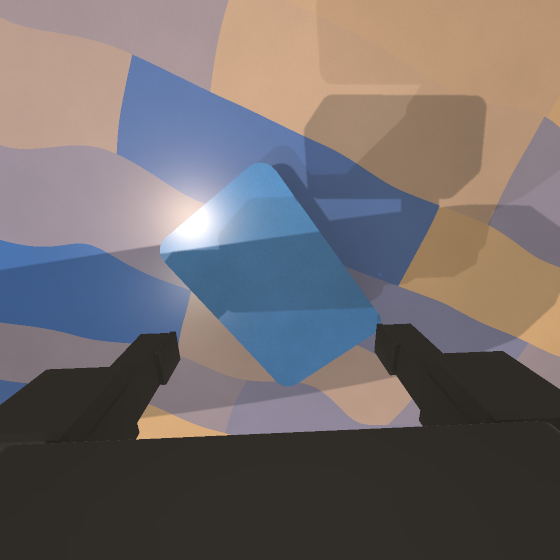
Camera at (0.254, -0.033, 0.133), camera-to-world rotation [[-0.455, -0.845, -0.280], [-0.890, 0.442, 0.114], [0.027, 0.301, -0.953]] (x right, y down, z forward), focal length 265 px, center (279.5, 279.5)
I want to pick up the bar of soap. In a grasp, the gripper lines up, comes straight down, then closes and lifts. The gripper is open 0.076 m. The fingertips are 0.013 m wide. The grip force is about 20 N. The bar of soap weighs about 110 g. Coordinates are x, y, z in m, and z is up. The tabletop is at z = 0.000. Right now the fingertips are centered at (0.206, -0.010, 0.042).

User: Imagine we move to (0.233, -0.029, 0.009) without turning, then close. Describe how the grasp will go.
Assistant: A finger hits the bar of soap on the way in.

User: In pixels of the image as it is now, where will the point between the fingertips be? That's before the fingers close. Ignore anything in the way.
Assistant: (285, 241)

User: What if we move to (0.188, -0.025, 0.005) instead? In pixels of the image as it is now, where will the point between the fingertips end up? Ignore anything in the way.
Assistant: (316, 318)

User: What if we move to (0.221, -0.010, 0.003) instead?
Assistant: (262, 277)

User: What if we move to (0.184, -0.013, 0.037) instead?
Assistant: (307, 369)

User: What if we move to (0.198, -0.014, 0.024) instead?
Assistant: (293, 330)

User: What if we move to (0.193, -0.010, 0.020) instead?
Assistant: (289, 338)

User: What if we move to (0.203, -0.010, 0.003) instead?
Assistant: (278, 306)
